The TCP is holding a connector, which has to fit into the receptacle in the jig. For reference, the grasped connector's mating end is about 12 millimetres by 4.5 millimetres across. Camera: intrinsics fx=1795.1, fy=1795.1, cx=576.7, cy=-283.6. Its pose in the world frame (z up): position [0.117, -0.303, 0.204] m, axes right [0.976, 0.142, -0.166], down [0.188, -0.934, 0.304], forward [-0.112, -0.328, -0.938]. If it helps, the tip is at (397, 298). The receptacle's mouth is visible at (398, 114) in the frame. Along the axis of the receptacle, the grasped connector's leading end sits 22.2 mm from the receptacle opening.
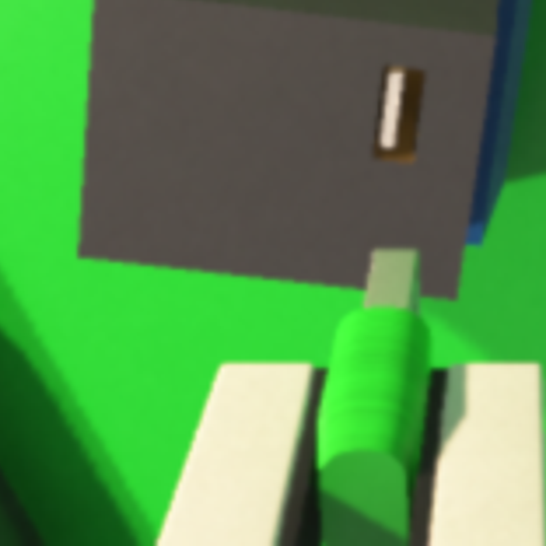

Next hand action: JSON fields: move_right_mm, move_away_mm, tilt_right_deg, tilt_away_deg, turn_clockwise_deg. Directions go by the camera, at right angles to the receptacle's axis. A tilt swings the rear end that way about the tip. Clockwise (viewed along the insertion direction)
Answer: {"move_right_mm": -2.7, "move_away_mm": -7.6, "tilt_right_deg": 1, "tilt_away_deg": 2, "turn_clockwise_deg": 8}
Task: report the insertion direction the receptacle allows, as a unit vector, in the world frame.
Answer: [-0.18, 0.00, -0.98]
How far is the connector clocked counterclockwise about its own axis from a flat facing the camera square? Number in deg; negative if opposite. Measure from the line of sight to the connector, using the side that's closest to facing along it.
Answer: 9
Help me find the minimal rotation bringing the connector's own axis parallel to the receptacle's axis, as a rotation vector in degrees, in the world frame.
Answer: [2, 1, 0]
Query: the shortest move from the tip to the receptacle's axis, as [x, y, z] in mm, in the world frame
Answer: [-2.6, 7.6, 0.5]
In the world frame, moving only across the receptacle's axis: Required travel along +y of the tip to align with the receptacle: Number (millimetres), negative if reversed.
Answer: 8
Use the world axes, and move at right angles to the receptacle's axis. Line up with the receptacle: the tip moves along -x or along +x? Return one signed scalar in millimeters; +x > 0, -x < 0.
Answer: -3
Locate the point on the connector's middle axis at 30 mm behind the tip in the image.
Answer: (365, 509)
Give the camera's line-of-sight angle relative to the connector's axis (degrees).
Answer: 36°
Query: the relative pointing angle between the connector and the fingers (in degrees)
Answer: 0°
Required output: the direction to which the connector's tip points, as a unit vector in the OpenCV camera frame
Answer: [0.00, -0.30, 0.95]
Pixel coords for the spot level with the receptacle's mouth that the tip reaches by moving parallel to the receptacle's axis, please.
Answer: (414, 174)
